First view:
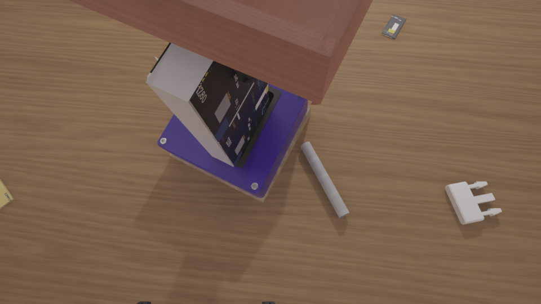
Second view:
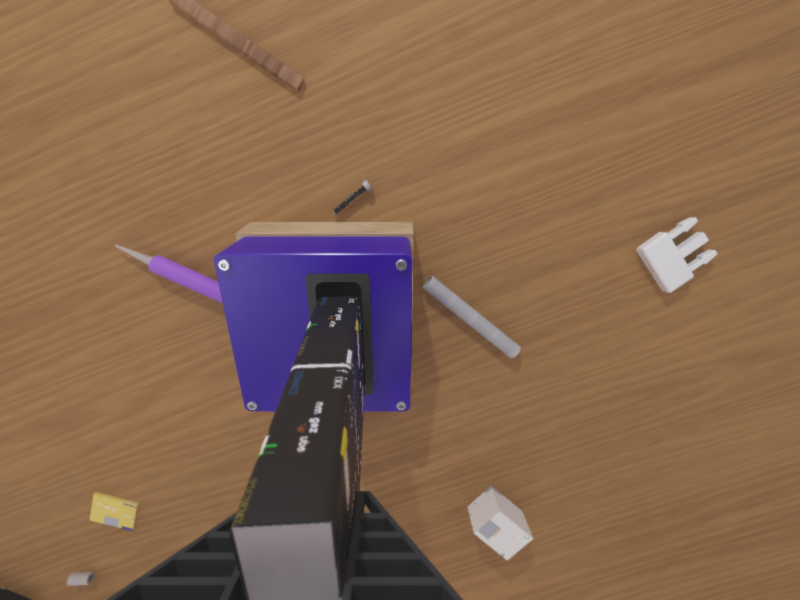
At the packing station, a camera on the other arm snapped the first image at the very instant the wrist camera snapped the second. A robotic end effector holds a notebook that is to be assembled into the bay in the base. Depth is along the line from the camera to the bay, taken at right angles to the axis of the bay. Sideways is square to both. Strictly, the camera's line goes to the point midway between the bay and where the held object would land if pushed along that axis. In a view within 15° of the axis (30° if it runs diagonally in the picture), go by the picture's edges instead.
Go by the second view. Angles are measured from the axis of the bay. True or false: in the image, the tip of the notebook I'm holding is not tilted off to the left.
False
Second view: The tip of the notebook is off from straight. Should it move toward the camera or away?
toward
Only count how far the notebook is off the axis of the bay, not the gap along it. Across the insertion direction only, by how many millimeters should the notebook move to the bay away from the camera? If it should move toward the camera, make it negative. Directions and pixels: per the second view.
-6.6 mm
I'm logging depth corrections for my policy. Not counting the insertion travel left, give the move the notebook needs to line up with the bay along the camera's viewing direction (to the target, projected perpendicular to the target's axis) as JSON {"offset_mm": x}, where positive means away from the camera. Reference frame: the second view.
{"offset_mm": -6.6}
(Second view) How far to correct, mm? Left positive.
2.0 mm
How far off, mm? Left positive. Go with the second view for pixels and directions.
-2.0 mm
